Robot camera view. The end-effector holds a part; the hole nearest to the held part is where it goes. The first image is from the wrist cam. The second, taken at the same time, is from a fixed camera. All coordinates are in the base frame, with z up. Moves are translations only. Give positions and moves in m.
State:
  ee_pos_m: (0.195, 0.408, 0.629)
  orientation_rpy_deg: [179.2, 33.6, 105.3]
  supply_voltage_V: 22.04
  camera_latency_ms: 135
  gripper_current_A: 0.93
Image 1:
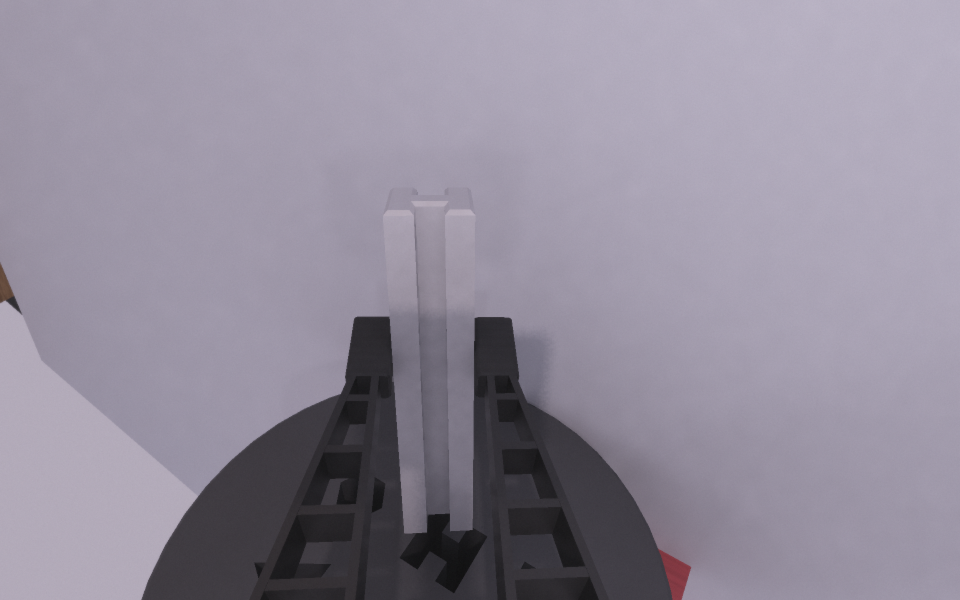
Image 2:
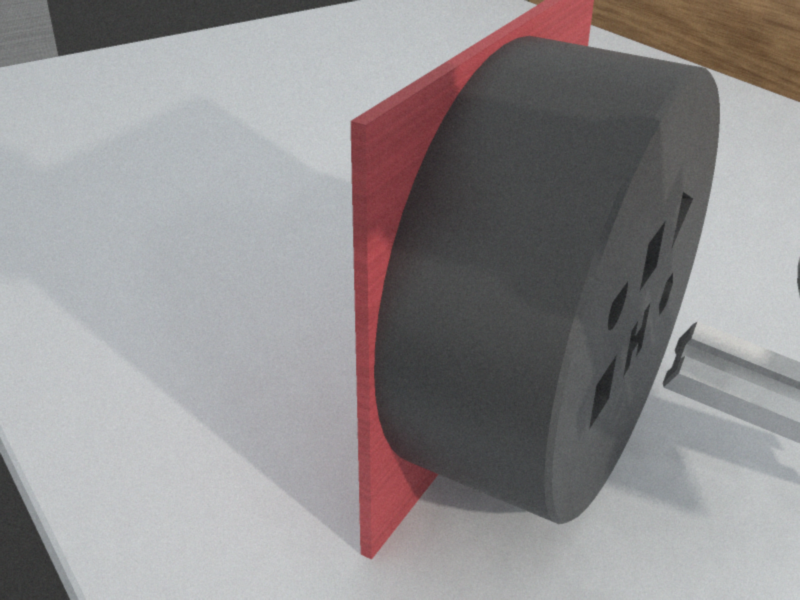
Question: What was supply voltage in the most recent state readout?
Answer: 22.04 V
